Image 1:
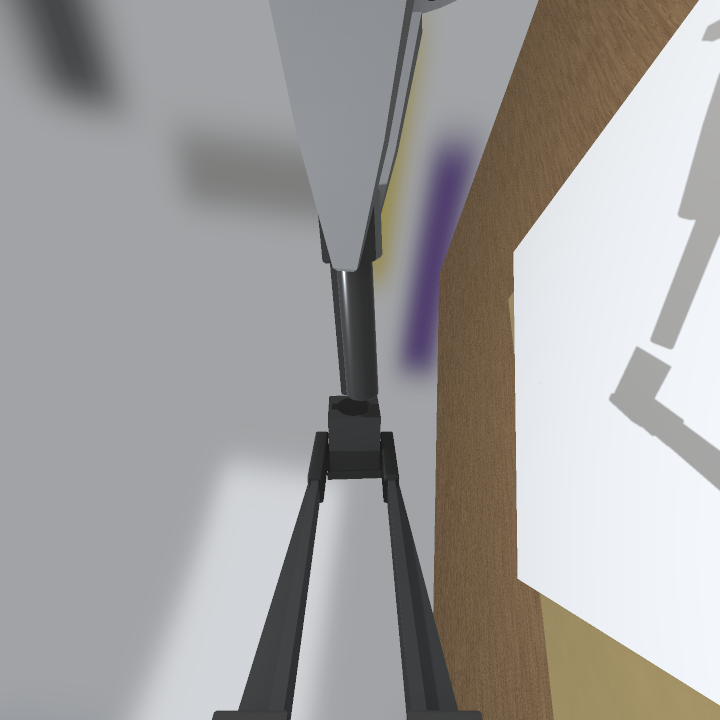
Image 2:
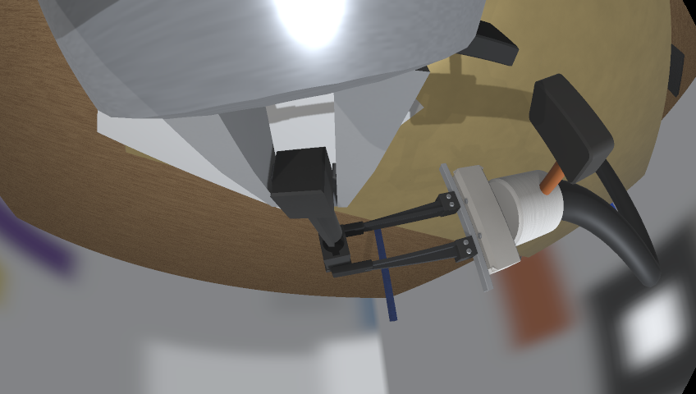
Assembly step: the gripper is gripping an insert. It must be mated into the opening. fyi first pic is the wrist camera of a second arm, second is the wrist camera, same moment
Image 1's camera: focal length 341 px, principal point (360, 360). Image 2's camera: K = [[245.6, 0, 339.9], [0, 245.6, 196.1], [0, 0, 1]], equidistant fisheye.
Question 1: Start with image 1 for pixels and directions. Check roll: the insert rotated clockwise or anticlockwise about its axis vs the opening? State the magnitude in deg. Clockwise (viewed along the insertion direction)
12 degrees clockwise
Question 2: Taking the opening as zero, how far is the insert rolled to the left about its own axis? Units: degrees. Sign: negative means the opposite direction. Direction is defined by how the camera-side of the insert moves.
+12
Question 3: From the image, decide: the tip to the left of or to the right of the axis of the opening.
right
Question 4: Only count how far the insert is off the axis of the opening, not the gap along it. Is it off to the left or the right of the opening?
right
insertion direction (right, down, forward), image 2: [0.03, 0.49, 0.87]
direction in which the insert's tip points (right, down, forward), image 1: [0.06, 0.94, 0.35]
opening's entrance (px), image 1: (353, 406)
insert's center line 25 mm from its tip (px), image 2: (325, 221)
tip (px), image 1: (362, 394)
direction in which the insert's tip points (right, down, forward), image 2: [0.12, 0.41, 0.90]
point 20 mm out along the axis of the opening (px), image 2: (331, 231)
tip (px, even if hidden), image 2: (331, 233)
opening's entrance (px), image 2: (333, 241)
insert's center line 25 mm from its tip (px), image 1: (359, 343)
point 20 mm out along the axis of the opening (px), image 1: (353, 368)
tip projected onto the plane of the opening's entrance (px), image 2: (332, 236)
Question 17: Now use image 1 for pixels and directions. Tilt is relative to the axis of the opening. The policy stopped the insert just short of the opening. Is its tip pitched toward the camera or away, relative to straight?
Its tip is pitched toward the camera.
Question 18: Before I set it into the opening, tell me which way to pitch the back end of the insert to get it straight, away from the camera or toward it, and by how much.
Toward the camera by 5°
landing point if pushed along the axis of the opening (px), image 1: (362, 405)
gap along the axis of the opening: 6 mm
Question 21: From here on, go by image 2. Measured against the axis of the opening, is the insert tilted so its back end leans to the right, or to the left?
left
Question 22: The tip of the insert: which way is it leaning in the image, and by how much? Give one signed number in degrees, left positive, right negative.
-5°
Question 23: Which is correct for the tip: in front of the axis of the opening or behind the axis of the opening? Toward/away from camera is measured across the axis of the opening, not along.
behind
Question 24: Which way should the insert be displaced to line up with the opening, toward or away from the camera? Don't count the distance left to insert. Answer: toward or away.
toward
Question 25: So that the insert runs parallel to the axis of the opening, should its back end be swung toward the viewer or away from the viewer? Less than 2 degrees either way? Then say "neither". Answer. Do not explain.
away
